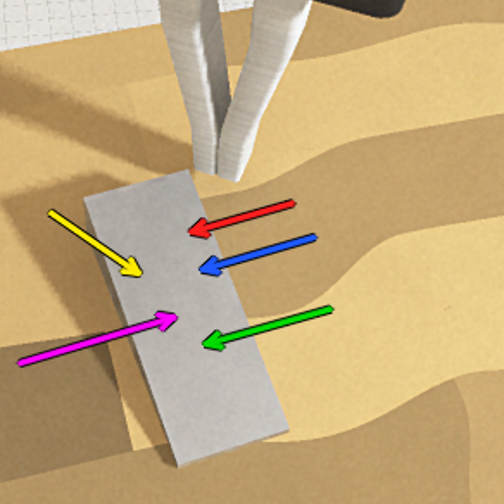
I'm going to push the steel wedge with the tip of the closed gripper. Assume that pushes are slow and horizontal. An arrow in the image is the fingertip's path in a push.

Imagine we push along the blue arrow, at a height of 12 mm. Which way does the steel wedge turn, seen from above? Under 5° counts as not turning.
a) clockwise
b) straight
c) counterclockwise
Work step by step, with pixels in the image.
The push goes from (314, 237) to (203, 269).
In the image, it goes mostly left.
The center of mass is at (170, 287). Projected to the push's height, it's at (170, 280).
The push's line passes through the center of mass.
Pushing left, through the center of mass, slides it with almost no turn.
Answer: b
